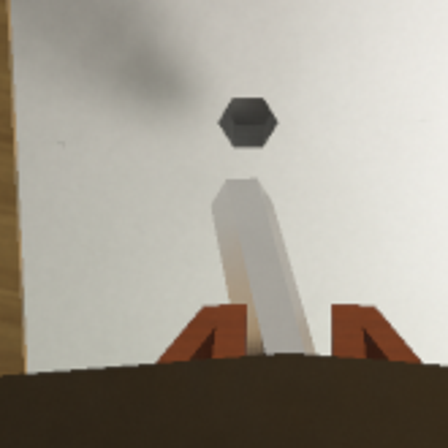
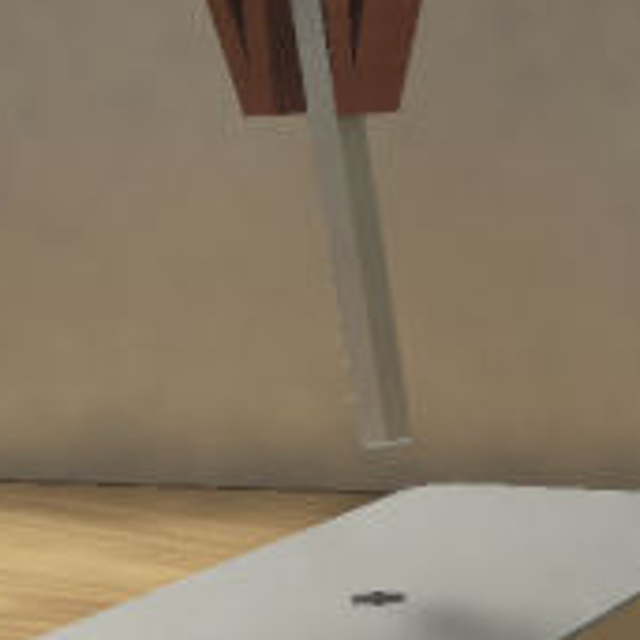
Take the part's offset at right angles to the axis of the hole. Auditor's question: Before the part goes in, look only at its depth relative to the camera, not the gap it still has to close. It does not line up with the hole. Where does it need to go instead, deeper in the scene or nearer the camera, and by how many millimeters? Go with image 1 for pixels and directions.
Nearer the camera, 2.4 mm
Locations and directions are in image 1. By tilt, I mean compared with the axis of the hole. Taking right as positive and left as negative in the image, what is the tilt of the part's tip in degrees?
-7.1°
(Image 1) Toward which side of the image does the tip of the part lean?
Left
